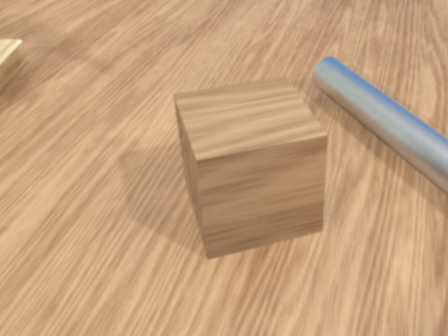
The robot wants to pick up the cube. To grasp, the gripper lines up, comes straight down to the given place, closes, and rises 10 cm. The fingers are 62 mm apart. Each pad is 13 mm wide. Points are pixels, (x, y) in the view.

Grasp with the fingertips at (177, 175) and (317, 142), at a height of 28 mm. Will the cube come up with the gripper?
Yes.
